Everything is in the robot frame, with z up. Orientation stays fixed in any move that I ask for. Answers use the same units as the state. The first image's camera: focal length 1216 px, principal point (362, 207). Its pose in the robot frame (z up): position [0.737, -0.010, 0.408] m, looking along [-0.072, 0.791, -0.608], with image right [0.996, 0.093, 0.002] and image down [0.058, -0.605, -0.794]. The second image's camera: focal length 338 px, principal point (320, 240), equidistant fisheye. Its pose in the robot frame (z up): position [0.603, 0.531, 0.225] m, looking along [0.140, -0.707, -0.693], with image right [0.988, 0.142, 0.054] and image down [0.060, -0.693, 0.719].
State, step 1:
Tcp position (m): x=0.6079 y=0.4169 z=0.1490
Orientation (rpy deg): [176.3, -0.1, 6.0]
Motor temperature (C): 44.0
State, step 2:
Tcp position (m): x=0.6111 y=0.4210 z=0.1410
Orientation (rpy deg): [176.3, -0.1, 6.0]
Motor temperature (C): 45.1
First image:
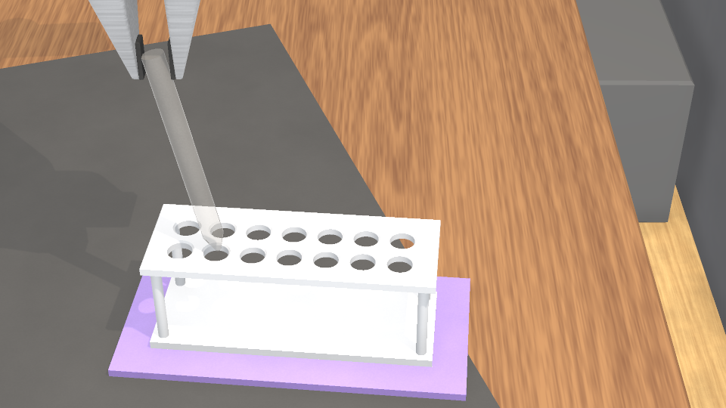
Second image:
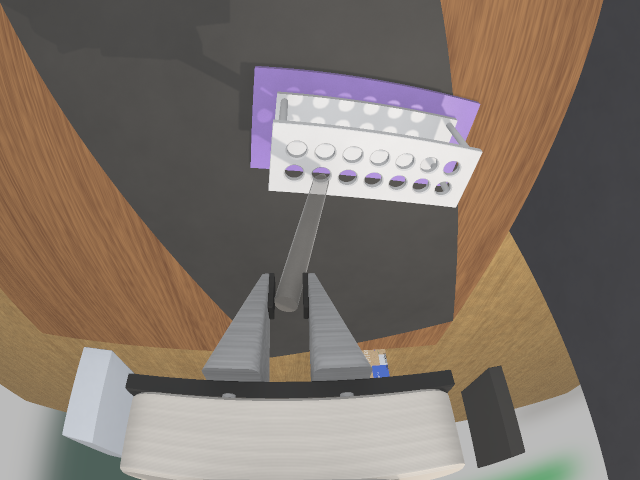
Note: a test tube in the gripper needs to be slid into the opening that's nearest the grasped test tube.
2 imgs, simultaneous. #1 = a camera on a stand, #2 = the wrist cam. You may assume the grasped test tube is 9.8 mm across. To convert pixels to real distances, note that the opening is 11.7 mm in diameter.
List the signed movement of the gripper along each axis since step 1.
x=0.0032 y=0.0041 z=-0.0080
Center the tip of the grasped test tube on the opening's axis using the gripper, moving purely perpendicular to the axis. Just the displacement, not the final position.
x=-0.0010 y=-0.0011 z=0.0000
